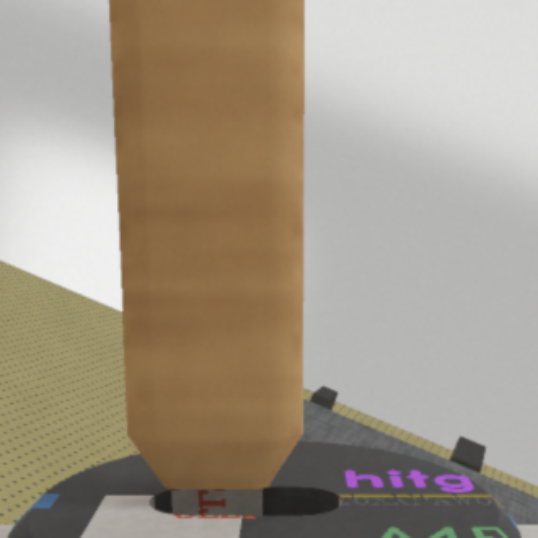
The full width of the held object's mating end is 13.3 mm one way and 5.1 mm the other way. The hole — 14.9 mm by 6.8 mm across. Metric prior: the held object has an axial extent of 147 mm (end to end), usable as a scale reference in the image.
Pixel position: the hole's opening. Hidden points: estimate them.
(245, 500)
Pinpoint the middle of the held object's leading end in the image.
(216, 486)
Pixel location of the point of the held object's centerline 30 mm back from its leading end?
(208, 53)
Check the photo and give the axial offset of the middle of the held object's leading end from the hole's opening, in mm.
1 mm
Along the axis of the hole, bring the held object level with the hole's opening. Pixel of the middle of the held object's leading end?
(217, 500)
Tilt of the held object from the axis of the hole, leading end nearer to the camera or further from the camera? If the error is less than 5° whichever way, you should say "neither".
nearer
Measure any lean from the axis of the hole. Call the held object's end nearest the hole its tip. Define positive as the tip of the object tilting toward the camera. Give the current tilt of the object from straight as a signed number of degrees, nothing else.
9
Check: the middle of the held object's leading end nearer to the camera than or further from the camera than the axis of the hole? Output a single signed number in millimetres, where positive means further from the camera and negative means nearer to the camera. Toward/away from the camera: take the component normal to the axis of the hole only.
0
